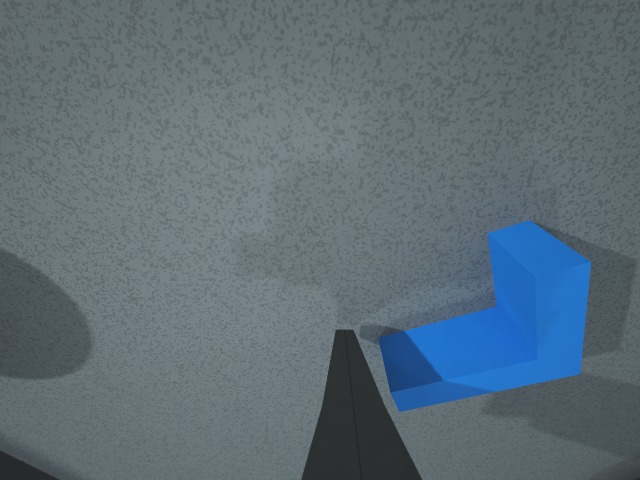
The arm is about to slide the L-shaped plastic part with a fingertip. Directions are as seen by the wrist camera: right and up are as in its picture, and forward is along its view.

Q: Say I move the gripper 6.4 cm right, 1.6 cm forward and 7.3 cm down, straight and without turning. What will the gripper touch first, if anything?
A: The L-shaped plastic part

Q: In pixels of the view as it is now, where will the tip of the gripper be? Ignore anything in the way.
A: [460, 460]

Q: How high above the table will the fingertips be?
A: 3.0 cm

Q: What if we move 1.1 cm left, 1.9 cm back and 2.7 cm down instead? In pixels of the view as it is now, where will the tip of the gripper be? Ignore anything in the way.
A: [322, 415]
